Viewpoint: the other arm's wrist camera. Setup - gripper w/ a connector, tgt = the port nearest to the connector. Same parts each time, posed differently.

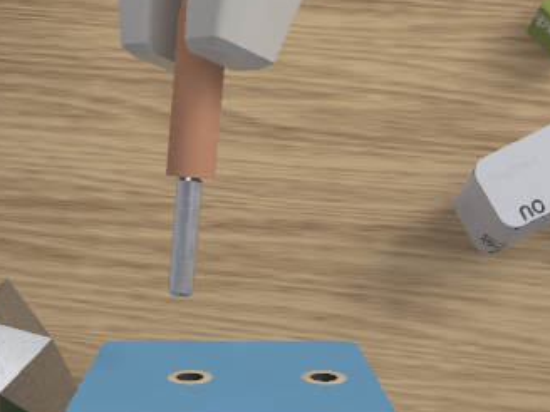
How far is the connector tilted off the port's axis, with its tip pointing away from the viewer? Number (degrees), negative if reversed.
-4
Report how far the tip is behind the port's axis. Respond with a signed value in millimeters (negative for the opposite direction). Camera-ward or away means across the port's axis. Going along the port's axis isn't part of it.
0.6

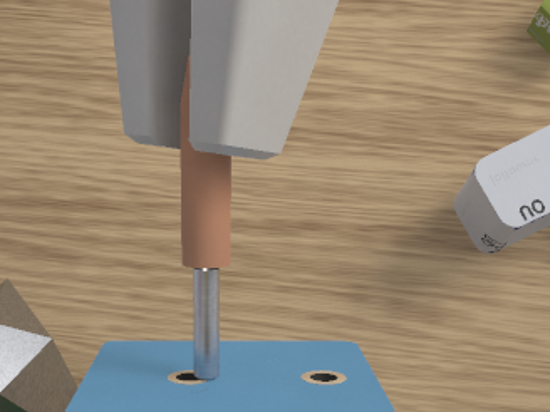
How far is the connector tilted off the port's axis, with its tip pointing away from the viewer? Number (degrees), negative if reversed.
0
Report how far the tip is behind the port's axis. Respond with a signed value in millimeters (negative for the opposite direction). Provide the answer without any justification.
-1.1

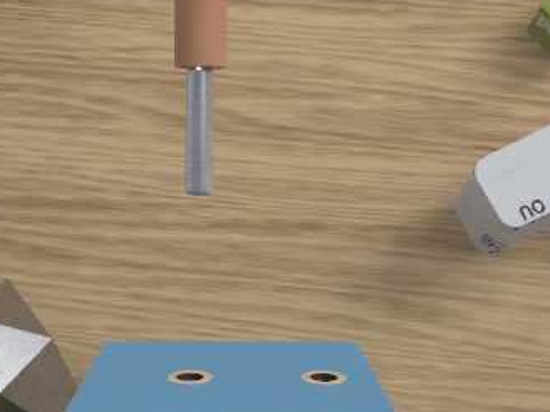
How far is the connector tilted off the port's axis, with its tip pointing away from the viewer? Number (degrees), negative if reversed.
-1
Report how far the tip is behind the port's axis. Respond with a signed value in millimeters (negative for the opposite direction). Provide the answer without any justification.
-2.1

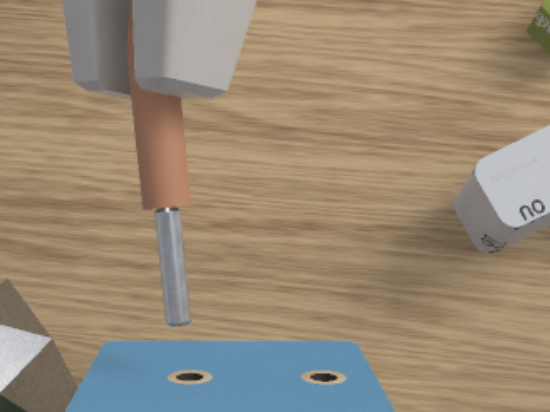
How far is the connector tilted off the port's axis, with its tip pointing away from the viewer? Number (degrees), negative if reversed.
-6
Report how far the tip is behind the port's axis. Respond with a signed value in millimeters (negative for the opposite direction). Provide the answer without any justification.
-0.5
